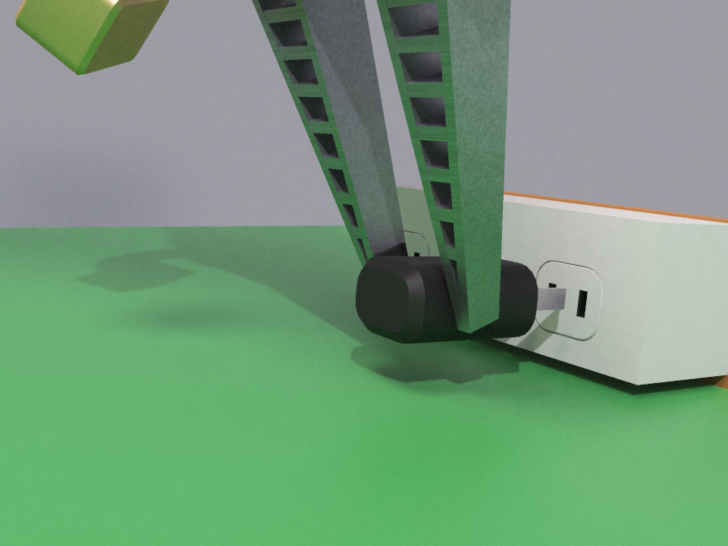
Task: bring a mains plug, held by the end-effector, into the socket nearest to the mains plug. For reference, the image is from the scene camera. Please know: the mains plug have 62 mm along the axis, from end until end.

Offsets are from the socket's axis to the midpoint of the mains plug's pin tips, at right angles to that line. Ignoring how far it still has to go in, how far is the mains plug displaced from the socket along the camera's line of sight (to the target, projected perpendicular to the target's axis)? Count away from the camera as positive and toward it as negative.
+0.9 mm
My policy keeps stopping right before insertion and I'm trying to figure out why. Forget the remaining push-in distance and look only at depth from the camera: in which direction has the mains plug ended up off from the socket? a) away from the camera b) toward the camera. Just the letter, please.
a
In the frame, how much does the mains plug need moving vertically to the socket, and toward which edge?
1.8 mm, toward the bottom edge
